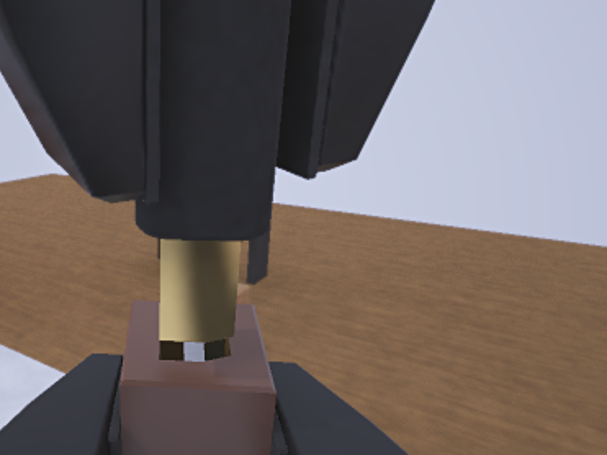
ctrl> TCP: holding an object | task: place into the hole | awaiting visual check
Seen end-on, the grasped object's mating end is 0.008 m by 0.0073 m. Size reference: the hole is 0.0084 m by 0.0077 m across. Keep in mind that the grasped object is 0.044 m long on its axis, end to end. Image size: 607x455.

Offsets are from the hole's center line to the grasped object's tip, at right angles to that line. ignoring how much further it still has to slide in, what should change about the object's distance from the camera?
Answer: make it farther
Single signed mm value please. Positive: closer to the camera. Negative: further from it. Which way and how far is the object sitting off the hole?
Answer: 3.4
